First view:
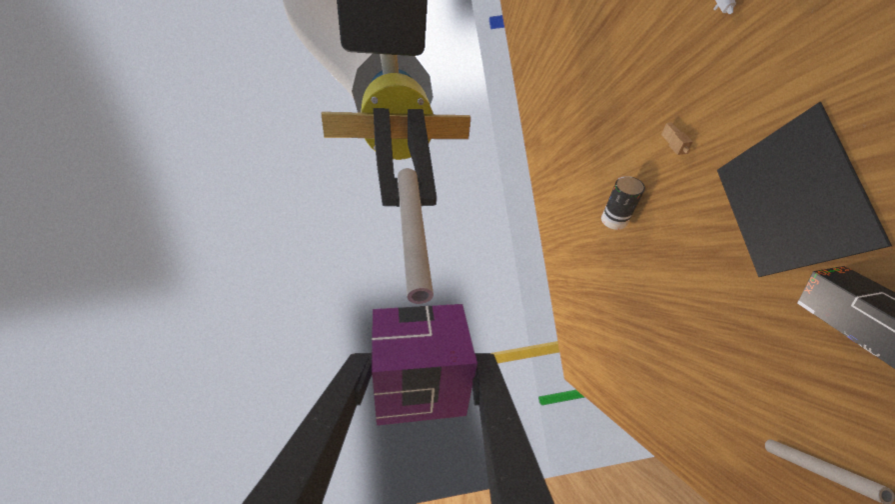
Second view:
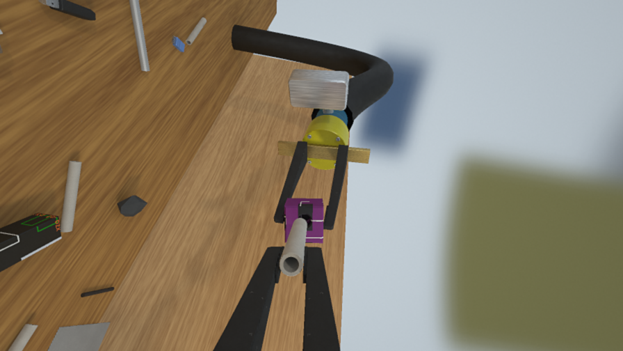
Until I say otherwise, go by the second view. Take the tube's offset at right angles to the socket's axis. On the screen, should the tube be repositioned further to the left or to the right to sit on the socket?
It should be repositioned further to the right.

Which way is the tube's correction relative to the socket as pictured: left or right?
Right

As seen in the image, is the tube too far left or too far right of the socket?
Too far left

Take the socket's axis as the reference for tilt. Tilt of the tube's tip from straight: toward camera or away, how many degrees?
Away, 8°

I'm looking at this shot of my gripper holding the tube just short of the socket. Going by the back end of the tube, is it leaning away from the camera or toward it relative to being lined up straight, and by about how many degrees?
Toward the camera, 8°

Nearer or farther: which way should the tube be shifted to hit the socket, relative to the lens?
Farther
